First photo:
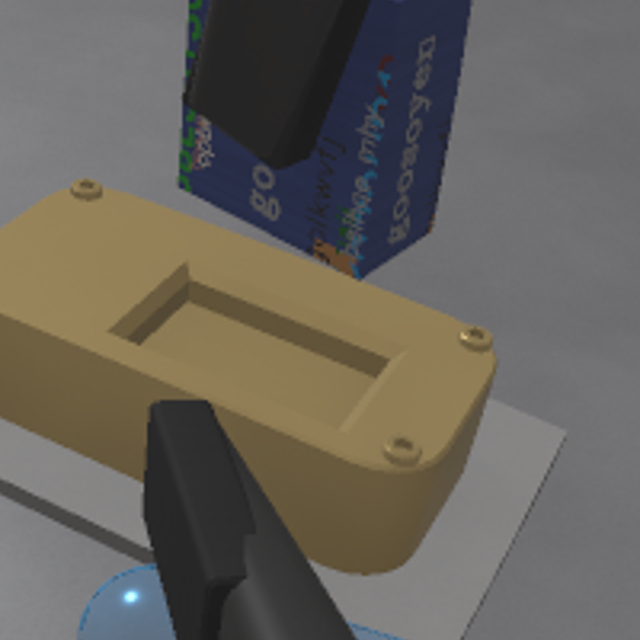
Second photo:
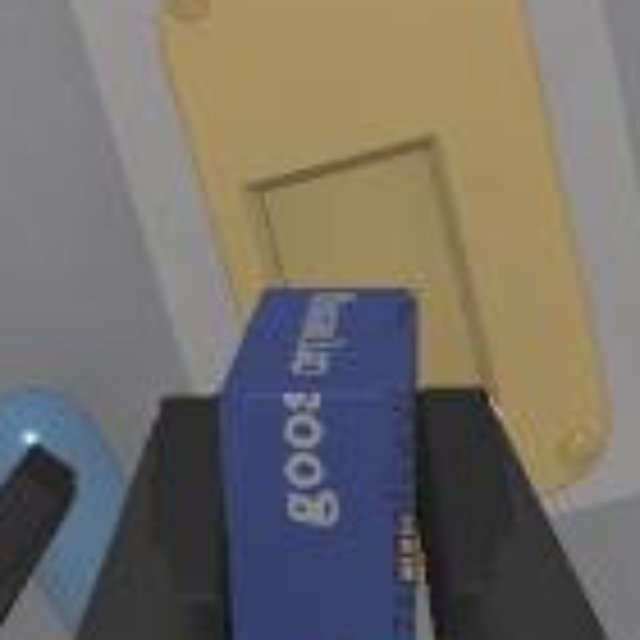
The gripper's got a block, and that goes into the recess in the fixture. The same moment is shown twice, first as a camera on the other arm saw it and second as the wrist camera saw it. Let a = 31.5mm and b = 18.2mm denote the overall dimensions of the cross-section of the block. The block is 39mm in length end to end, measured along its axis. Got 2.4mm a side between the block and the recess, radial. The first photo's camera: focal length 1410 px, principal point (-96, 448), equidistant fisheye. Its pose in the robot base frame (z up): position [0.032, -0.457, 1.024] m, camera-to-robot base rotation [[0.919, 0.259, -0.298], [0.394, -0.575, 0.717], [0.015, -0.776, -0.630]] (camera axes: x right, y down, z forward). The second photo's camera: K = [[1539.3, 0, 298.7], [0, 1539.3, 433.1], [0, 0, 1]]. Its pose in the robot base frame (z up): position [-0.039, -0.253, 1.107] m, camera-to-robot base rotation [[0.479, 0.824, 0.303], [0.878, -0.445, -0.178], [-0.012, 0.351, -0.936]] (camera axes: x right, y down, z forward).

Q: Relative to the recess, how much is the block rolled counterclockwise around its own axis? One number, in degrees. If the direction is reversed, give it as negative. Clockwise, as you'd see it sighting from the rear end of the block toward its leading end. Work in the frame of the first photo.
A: -13.2

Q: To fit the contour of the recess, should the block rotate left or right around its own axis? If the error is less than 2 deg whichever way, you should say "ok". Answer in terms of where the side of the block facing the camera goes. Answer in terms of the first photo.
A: Right

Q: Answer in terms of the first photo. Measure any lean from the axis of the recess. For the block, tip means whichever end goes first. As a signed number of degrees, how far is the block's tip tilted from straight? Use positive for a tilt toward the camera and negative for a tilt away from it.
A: -3.3°

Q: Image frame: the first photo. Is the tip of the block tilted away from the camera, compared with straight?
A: Yes

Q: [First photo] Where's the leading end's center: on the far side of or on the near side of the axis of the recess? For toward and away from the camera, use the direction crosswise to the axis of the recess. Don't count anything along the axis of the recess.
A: Near side

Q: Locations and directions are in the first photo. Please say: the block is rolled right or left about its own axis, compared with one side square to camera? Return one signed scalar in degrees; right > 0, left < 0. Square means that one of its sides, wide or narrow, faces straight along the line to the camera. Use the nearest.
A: -32.7
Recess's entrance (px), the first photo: (261, 339)
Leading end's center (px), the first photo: (304, 208)
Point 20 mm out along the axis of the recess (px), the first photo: (282, 227)
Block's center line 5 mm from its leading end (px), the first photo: (308, 177)
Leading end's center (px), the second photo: (342, 414)
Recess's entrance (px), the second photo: (375, 302)
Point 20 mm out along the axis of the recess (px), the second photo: (380, 346)
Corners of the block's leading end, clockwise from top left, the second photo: (263, 288), (417, 287), (418, 533), (273, 533)
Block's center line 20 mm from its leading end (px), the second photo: (332, 474)
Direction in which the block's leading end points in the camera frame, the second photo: [0.09, -0.34, 0.94]
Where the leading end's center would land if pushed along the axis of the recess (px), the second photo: (339, 346)
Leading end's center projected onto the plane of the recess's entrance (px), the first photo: (272, 369)

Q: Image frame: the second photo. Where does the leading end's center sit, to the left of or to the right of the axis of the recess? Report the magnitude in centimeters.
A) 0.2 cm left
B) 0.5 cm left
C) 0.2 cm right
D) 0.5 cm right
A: B

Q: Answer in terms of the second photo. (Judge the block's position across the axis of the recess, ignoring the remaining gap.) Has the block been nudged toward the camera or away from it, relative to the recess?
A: Away from it

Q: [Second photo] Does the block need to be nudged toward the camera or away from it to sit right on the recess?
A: Toward it
